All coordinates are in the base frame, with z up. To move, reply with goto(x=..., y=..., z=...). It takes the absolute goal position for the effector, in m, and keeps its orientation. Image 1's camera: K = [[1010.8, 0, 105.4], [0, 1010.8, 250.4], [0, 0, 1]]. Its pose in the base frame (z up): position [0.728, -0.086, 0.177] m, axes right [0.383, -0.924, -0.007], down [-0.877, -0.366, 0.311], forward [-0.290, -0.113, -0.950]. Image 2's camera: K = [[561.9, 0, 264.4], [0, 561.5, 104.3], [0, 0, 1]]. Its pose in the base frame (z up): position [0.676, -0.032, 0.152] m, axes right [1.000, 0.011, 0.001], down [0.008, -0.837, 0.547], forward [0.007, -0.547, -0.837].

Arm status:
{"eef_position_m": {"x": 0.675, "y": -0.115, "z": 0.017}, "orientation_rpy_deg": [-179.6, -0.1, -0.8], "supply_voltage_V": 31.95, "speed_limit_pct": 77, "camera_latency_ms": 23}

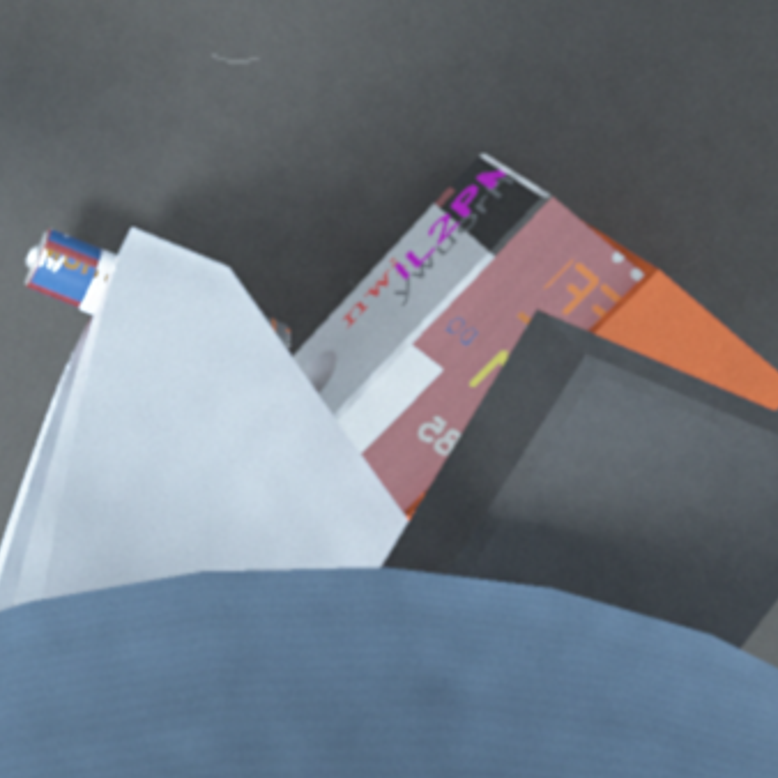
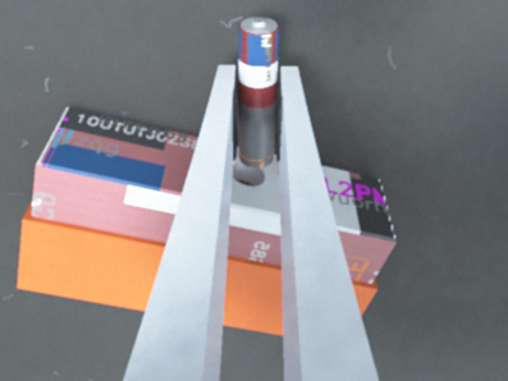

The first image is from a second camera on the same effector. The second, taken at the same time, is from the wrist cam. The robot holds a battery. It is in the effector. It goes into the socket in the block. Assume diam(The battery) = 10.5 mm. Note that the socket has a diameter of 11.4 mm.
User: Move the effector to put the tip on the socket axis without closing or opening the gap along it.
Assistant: goto(x=0.675, y=-0.115, z=0.013)
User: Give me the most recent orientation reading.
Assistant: [-179.6, -0.1, -0.8]
